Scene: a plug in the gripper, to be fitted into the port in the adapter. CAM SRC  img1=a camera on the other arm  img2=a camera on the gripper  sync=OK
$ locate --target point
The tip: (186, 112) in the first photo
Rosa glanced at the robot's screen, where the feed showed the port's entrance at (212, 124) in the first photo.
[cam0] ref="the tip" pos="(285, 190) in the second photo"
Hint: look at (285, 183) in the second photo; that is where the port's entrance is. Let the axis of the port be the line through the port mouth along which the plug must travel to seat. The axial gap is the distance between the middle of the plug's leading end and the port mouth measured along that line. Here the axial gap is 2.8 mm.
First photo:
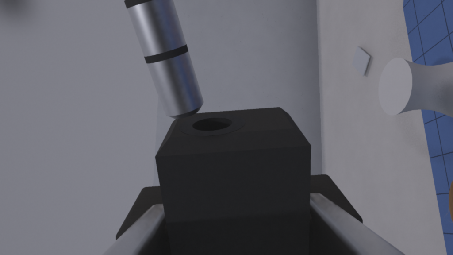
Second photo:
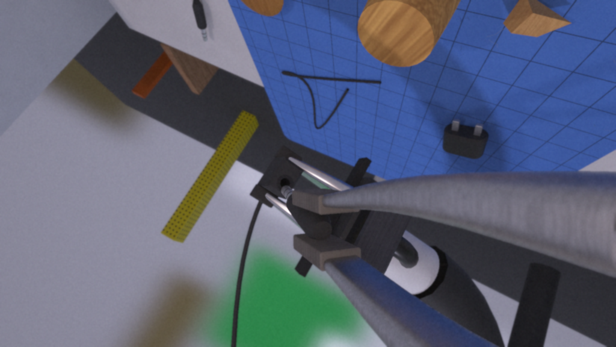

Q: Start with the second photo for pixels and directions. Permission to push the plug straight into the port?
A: Not yet. Tilt the plug's tail end 11° up in the image, pivoting on its tip. Move the plug 4.3 mm up in the image. Then push it straight in.
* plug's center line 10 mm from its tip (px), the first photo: (165, 49)
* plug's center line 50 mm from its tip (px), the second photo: (308, 215)
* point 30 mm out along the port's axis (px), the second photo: (300, 185)
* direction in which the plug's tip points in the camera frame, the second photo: [-0.28, -0.19, 0.94]
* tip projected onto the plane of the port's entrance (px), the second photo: (284, 189)
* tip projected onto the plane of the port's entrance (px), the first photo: (188, 129)
